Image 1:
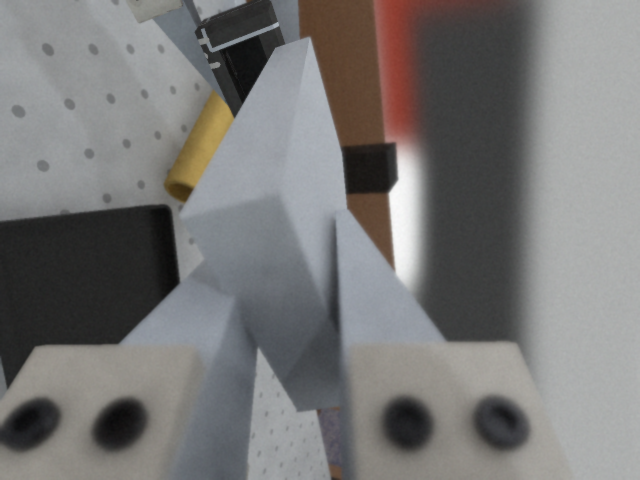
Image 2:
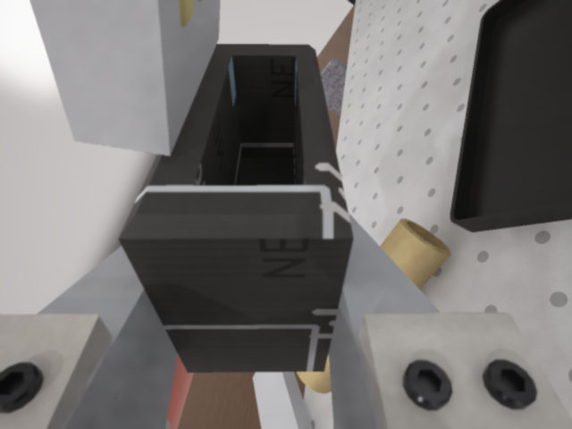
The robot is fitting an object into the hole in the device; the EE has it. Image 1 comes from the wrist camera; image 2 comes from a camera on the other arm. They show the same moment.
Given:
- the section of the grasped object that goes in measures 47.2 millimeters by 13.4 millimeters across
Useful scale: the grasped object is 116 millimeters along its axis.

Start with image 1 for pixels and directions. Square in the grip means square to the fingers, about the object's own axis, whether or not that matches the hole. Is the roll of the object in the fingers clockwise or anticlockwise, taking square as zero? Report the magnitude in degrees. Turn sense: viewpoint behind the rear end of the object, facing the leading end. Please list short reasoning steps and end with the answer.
Across its leading end, its midline runs from (295, 109) to (327, 99)
Square in the fingers, that would run from (294, 104) to (328, 104)
So it's rolled about 15° anticlockwise
Answer: 15° anticlockwise
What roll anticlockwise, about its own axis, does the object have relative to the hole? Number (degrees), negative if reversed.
-1
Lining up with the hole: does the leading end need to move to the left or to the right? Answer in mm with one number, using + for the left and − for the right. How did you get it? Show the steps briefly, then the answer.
Leading end at (311, 104), hole at (264, 106)
Gap along the axis ≈ 2.7 mm
Pushed straight in, it lands at (310, 102)
Its miss has a component of 44.7 px to the right
Scale that way ≈ 2.46 px/mm
Offset = 44.7 / 2.46 = 18.2 mm
Answer: 18.2
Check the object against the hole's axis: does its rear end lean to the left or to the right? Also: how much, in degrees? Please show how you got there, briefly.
Leading end at (311, 104)
50 mm back along its center line: (306, 155)
If it were straight, that would be at (337, 152)
The difference has a component of 30.0 px to the left
At about 3.38 px/mm, that's 30.0 / 3.38 = 8.9 mm
Its rear end leans asin(8.9 / 50) = 10° that way, so its leading end points to the right
Answer: 10° left
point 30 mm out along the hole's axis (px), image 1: (269, 132)
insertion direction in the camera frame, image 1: [-0.17, -0.57, 0.80]
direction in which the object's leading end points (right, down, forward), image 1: [0.01, -0.59, 0.81]
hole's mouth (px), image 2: (258, 102)
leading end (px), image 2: (165, 77)
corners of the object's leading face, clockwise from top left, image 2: (162, 28), (218, 39), (170, 157), (74, 142)
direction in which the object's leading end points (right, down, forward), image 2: [-0.18, 0.67, 0.72]
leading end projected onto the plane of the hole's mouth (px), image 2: (168, 91)
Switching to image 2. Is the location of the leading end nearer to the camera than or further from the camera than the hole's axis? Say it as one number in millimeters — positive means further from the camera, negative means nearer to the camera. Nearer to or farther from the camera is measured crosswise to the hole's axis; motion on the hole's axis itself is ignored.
8.6
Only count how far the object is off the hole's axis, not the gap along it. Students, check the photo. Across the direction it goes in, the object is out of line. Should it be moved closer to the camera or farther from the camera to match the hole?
Closer
